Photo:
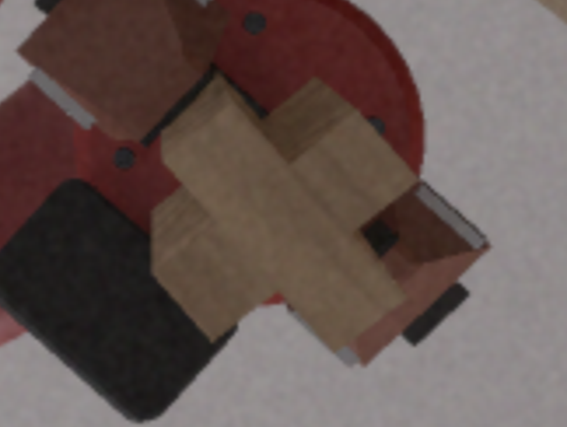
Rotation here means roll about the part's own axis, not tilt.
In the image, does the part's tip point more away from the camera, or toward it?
Toward
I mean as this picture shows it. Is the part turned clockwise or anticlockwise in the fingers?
Clockwise
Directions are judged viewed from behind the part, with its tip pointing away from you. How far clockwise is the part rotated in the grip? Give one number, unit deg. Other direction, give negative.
-6.3
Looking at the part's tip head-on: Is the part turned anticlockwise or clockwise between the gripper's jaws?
Clockwise
